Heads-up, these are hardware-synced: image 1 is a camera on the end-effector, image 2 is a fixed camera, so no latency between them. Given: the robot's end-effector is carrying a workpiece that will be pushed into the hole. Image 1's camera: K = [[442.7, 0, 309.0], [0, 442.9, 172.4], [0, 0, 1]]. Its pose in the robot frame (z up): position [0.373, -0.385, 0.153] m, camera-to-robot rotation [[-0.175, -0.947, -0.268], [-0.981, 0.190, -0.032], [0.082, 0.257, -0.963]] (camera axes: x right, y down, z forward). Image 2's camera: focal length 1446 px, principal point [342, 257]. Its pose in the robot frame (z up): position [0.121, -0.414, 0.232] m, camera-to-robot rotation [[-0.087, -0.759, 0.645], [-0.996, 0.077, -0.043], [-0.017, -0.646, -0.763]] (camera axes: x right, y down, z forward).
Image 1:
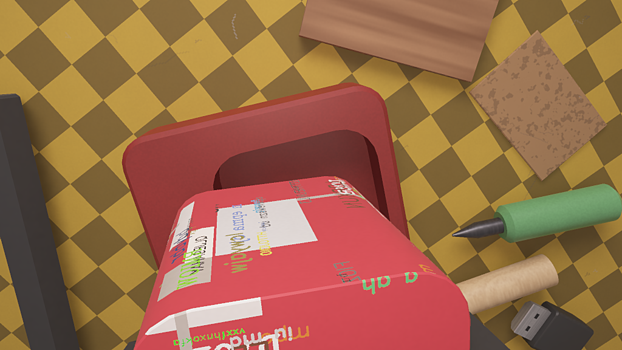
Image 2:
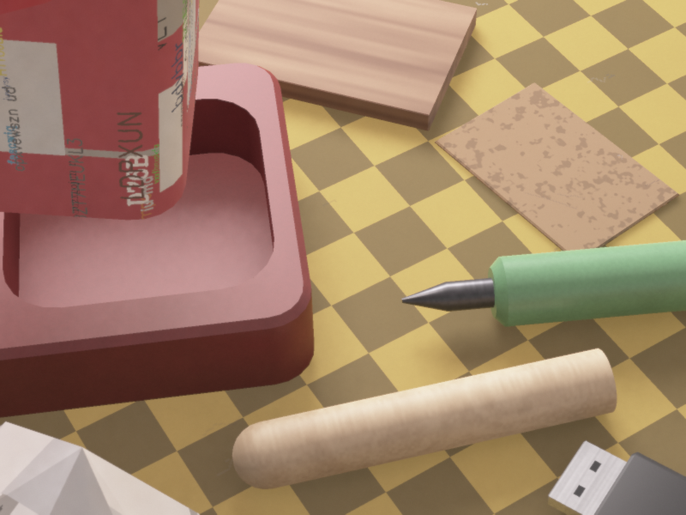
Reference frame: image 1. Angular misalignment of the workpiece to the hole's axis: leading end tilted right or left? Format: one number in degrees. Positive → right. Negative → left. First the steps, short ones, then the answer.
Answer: Leading end at [276, 270]
30 mm back along its center line: [293, 336]
If it were straight, that would be at [278, 339]
The difference has a component of 15.3 px right
At about 4.94 px/mm, that's 15.3 / 4.94 = 3.1 mm
Its rear end leans asin(3.1 / 30) = 6° that way, so its leading end points left
=> -6

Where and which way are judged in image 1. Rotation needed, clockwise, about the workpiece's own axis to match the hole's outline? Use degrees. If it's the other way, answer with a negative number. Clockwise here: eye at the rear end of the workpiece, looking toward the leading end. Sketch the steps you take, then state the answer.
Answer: Across its leading end, its midline runs from [183, 285] to [363, 256]
Matched to the hole, that would run from [186, 296] to [362, 244]
So it's rolled about 8° clockwise
=> -8

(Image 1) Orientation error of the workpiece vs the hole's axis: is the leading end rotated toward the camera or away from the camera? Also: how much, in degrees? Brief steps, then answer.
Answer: If it were straight, the workpiece would be seen about 27° from end-on
It's seen about 27° from end-on
Its rear end leans 27 - 27 = 0°
=> 0°

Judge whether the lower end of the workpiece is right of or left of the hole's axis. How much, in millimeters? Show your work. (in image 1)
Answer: Leading end at [276, 270], hole at [307, 220]
Gap along the axis ≈ 25.2 mm
Pushed straight in, it lands at [275, 233]
Its miss has a component of 32.6 px left
Scale that way ≈ 3.1 px/mm
Offset = 32.6 / 3.1 = 10.5 mm
=> left, 10.5 mm

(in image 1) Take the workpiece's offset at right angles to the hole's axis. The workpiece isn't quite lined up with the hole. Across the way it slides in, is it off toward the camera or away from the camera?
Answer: away
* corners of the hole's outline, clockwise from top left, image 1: [204, 161], [371, 121], [399, 272], [248, 309]
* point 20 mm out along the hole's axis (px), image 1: [312, 245]
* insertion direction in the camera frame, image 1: [-0.08, -0.26, 0.96]
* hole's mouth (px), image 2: [136, 196]
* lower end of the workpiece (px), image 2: [60, 118]
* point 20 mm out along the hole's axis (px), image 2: [122, 125]
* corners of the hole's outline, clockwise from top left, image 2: [5, 119], [254, 93], [280, 282], [1, 314]
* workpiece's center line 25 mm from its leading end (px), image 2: [52, 14]
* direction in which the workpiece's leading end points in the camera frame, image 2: [-0.09, 0.65, 0.76]
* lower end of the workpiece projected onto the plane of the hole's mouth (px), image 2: [81, 210]
